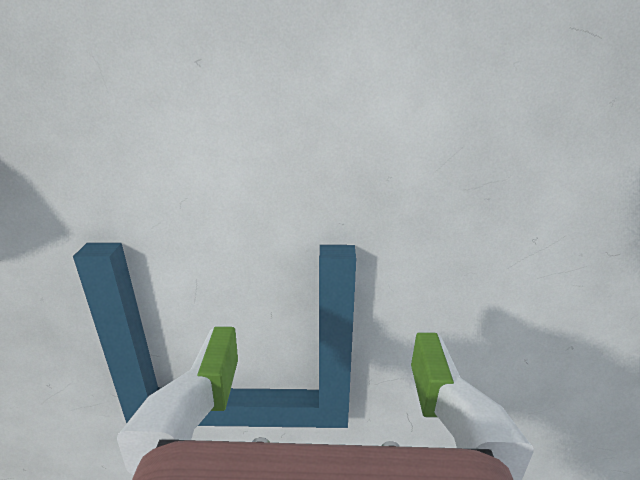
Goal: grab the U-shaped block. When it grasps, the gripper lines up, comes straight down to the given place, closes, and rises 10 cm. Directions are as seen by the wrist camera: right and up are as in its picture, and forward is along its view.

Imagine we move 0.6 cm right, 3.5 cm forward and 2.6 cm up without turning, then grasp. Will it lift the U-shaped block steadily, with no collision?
Yes
